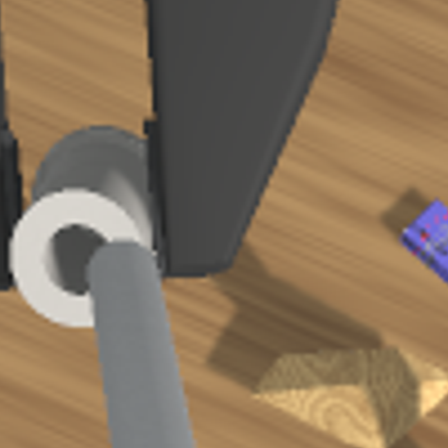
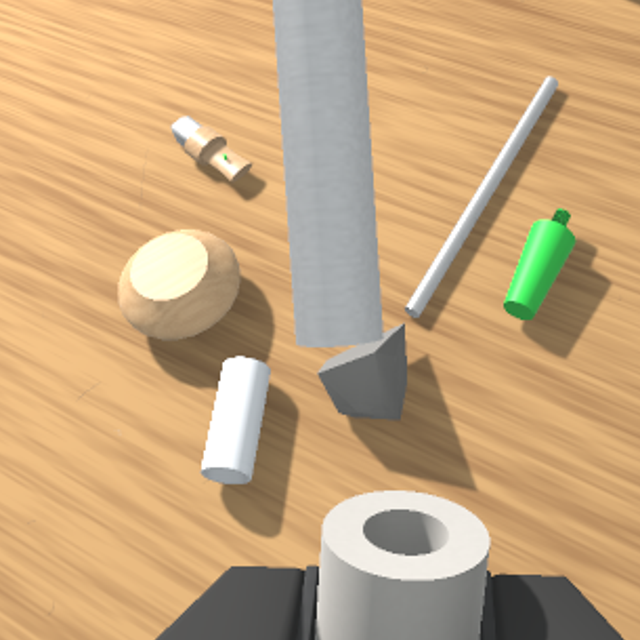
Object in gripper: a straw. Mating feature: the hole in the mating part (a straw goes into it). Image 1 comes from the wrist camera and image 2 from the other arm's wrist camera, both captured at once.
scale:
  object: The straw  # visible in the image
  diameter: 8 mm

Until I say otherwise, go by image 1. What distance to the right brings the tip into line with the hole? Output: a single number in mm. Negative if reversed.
-7

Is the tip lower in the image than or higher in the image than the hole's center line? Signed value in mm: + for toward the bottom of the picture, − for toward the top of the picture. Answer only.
-4

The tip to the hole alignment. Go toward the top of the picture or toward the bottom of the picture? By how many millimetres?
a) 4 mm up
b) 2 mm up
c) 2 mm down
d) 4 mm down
d

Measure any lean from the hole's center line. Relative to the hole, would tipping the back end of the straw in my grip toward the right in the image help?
No

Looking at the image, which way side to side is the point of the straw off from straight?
Left

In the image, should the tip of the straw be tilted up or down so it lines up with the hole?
down

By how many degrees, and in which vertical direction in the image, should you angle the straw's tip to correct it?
10° down
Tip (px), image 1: (122, 273)
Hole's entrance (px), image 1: (78, 260)
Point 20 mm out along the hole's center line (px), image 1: (59, 303)
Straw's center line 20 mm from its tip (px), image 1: (136, 352)
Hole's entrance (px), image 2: (406, 531)
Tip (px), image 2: (339, 340)
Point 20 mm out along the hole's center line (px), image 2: (422, 339)
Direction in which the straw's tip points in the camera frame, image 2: [0.06, 1.00, 0.04]
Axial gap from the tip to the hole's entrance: 20 mm
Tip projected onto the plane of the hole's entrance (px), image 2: (326, 541)
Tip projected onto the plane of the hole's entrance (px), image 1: (137, 231)

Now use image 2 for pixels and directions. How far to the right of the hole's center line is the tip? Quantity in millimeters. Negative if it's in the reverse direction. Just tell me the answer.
-8

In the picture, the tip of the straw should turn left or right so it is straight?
left

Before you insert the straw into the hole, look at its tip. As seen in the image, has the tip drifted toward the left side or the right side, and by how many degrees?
The right side, 8 degrees
